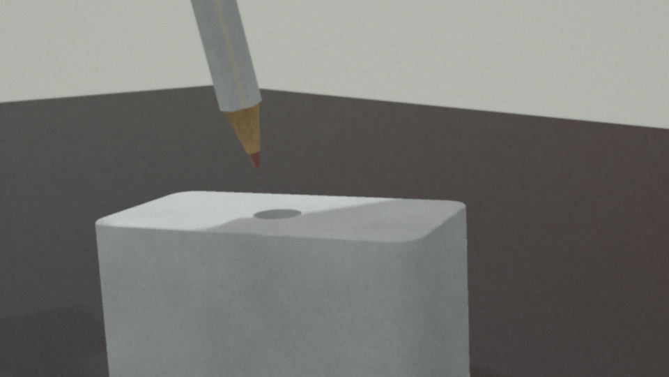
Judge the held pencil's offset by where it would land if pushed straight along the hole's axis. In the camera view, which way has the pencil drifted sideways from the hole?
To the left
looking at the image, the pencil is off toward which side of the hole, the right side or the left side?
the left side
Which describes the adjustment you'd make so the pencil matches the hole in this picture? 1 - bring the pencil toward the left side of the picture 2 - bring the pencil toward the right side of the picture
2
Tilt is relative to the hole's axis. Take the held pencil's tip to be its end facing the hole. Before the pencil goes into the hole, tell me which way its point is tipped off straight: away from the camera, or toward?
Away
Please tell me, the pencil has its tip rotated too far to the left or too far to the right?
Too far to the right.
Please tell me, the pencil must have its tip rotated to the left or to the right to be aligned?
To the left.
